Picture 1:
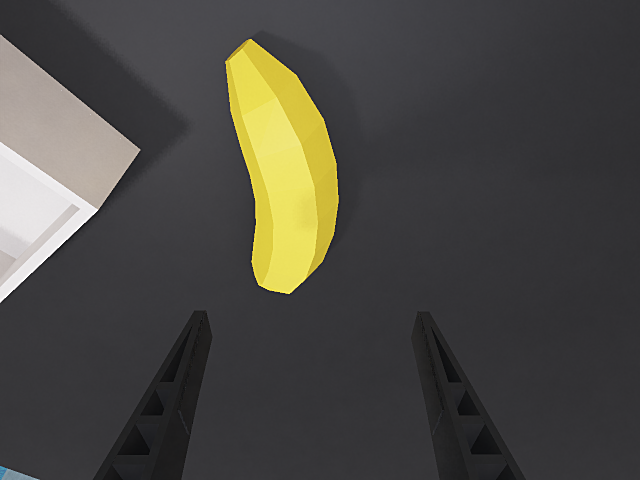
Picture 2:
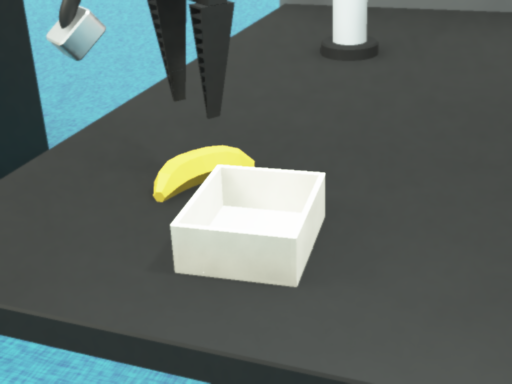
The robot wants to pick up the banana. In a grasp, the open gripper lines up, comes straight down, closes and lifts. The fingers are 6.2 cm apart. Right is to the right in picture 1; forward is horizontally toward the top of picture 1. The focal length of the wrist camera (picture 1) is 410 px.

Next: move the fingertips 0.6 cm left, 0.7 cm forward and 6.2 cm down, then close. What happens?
It's held firmly, and lifts cleanly.

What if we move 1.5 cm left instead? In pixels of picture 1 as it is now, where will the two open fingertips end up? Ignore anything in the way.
[159, 324] and [364, 325]

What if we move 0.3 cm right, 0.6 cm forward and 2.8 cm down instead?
[231, 247] and [410, 249]
